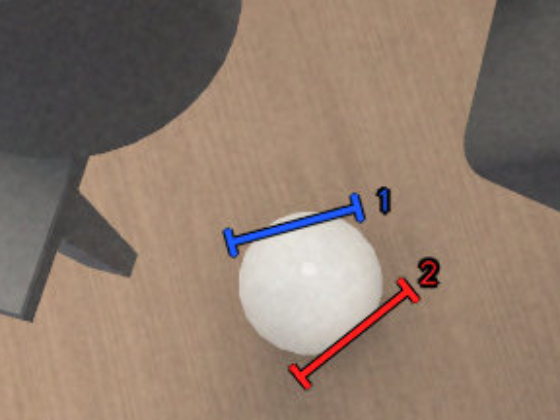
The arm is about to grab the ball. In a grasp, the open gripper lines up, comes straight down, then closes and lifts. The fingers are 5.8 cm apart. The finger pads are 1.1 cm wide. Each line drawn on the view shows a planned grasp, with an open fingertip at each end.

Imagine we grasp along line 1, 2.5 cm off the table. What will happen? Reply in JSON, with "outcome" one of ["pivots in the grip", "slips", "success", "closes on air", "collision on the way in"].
{"outcome": "slips"}
